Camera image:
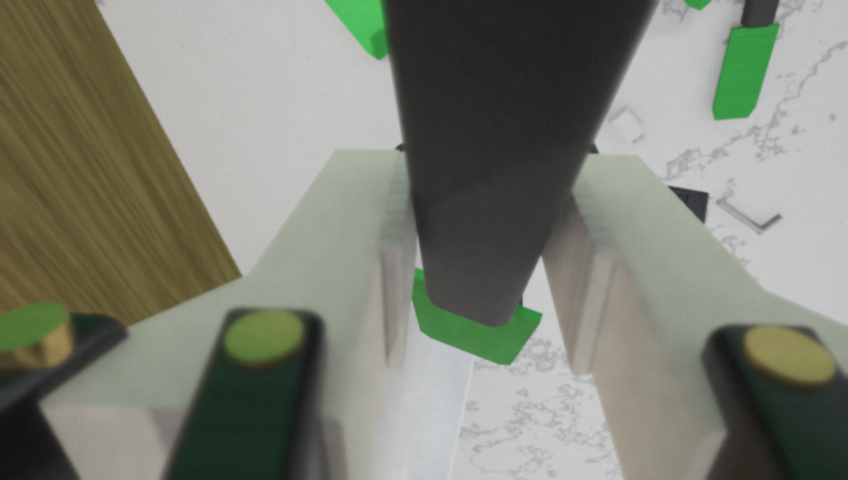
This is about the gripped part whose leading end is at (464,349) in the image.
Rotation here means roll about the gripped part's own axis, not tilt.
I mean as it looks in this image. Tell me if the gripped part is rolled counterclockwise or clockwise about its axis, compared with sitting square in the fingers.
Clockwise

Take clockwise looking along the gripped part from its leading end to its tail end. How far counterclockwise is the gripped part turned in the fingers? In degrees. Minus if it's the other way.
+19.3

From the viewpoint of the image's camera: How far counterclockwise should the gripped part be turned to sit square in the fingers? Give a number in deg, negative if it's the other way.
+19.3

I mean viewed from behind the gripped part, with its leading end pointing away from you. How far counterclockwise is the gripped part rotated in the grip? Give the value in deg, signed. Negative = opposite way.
-19.3
